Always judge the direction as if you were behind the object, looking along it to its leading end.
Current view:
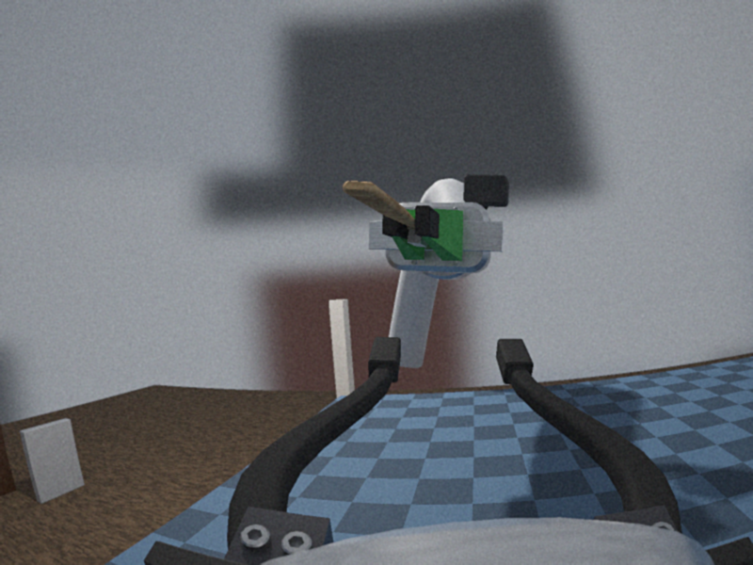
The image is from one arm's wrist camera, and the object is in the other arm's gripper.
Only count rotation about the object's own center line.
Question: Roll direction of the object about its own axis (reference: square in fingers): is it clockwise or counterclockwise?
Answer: Counterclockwise
